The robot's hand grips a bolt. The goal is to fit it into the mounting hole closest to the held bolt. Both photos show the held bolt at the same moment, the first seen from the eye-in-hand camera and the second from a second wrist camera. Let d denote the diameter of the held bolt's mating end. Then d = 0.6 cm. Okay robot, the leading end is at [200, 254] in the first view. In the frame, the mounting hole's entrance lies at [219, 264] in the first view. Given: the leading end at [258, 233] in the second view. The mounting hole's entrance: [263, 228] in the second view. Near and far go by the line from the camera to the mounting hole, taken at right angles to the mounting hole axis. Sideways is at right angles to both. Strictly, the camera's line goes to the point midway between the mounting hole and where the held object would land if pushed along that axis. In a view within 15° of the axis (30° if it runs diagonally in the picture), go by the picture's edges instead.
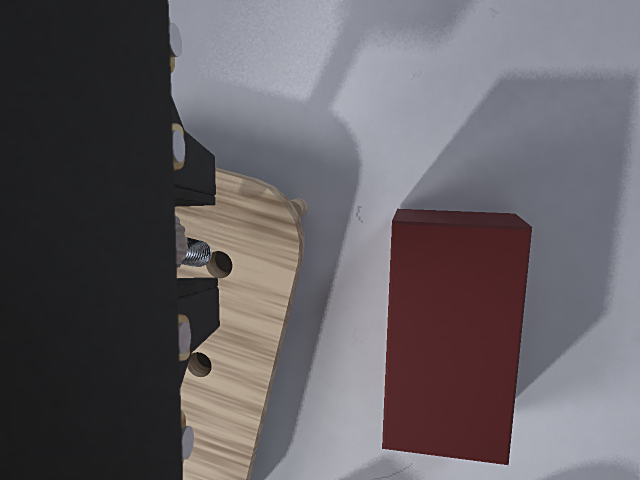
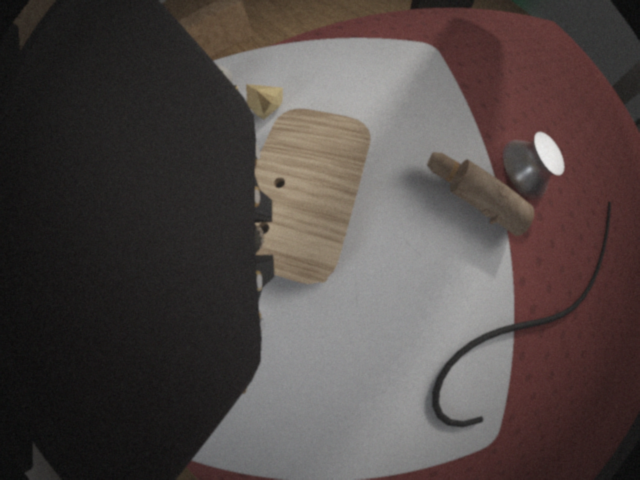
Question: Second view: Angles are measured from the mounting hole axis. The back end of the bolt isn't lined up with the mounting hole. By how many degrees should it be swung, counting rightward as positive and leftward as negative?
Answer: -5°

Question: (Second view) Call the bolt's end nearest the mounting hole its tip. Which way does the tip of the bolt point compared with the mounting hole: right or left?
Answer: Left

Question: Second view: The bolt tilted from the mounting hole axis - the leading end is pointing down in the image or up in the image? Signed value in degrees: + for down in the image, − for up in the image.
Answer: -18

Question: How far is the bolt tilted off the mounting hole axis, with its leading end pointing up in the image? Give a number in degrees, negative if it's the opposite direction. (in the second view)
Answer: 18

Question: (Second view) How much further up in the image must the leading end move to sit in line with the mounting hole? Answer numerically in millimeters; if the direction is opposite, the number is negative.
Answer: 4.6
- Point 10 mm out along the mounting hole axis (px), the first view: [201, 275]
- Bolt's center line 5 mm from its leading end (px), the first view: [189, 251]
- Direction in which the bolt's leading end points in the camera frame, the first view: [0.29, 0.12, 0.95]
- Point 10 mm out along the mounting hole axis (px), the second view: [257, 224]
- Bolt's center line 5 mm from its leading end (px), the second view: [255, 234]
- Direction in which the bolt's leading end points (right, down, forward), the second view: [-0.02, -0.15, 0.99]
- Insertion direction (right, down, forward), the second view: [0.07, 0.16, 0.98]
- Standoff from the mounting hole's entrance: 9.0 mm
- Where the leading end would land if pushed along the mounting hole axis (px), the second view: [263, 236]
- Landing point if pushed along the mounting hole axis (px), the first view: [216, 246]
